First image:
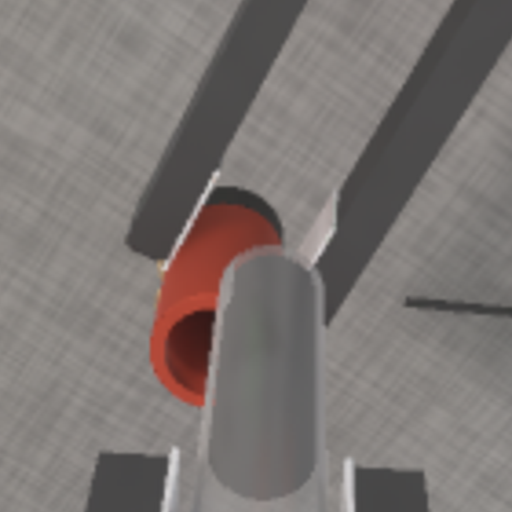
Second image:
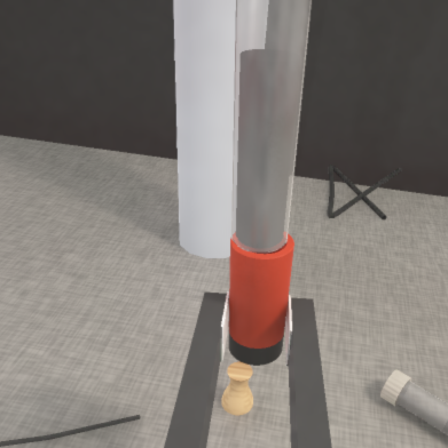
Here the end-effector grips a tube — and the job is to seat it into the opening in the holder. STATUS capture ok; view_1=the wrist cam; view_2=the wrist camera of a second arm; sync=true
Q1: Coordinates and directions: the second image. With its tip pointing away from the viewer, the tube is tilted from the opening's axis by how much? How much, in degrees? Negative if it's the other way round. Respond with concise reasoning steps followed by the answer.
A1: Tip at [259, 239]
50 mm back along its center line: [270, 55]
If it were straight, that would be at [270, 55]
The difference has a component of 0.0 px toward the viewer
At about 0.87 px/mm, that's 0.0 / 0.87 = 0.0 mm
Its back end leans asin(0.0 / 50) = 0° that way
Answer: 0
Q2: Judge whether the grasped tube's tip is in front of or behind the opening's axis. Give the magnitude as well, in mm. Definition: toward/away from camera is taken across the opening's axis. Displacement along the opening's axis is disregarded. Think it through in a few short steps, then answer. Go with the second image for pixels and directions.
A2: The second image: tip at [259, 239], opening at [262, 240]
The first image: tip at [271, 291], opening at [213, 353]
Let g be the gap along the axis, d the offset away from the second image's camera, and s the offset to the right in the second image
s ≈ -1.0 mm
In the second image it looks 0.2 mm out along the axis: 0.85 g + 0.52 d = 0.2
In the first image it looks -11.0 mm out along the axis: 0.46 g + 0.84 d - 0.3 s = -11.0
Solving: g = 12.7 mm, d = -20.4 mm
Answer: In front, 20.4 mm
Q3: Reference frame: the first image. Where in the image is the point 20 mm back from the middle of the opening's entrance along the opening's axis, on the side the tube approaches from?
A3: [206, 410]
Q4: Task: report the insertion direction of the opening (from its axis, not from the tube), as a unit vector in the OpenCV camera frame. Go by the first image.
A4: [0.04, -0.48, 0.88]
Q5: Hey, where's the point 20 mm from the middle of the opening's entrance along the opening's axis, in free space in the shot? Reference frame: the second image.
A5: [265, 187]
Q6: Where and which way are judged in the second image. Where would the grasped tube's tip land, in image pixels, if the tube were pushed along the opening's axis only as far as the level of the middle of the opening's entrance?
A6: [257, 274]
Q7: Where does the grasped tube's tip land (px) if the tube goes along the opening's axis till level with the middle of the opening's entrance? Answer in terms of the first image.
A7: [273, 258]
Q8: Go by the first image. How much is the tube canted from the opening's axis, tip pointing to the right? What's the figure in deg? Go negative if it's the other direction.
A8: 0
